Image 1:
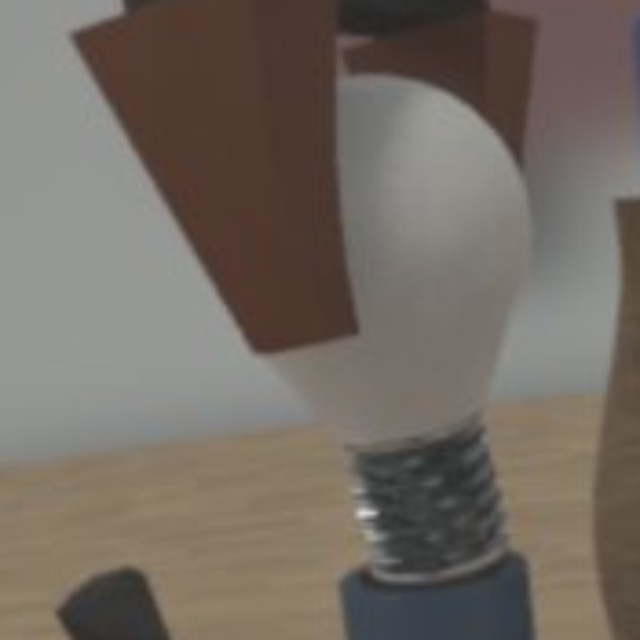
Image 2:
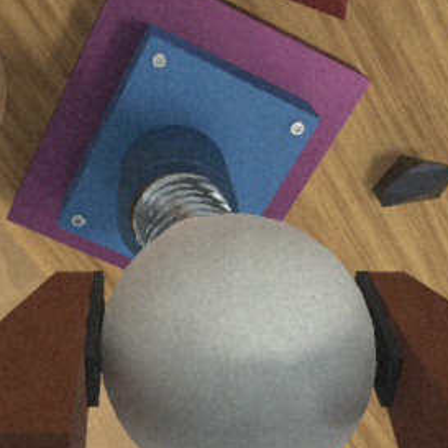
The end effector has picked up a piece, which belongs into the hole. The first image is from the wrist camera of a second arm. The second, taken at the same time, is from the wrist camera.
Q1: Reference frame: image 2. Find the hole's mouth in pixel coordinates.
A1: (177, 217)
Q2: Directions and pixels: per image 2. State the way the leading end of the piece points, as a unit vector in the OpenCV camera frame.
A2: [-0.15, -0.45, 0.88]
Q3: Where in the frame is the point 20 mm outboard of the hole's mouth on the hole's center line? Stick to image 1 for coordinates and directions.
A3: (419, 458)
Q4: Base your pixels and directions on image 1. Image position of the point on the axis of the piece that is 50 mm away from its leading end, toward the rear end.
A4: (379, 282)
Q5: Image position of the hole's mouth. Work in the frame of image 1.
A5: (432, 570)
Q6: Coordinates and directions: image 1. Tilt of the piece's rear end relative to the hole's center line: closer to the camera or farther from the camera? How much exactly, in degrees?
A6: closer, 6°
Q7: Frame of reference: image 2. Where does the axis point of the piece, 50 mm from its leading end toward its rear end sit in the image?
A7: (224, 324)
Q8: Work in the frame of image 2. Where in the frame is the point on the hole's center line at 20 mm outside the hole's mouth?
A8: (181, 252)
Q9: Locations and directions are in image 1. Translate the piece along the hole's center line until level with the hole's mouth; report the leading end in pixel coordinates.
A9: (443, 570)
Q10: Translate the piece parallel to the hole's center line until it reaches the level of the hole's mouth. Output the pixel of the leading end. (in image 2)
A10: (178, 210)
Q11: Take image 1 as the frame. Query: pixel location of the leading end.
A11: (442, 559)
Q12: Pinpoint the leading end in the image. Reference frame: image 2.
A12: (179, 213)
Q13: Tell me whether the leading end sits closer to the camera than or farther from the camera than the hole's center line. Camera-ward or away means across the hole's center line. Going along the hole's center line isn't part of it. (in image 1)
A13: closer
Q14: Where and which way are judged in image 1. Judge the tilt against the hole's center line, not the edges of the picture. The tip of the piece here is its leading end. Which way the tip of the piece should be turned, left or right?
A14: It should be turned to the left.
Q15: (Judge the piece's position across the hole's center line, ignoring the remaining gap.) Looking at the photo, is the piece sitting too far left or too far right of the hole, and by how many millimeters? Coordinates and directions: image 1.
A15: Too far right, 1.9 mm
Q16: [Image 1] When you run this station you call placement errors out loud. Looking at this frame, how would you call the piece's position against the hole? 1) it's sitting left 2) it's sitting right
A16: 2
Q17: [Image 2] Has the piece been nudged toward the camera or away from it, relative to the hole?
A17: Toward it
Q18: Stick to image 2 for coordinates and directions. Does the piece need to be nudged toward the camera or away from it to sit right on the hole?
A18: Away from it
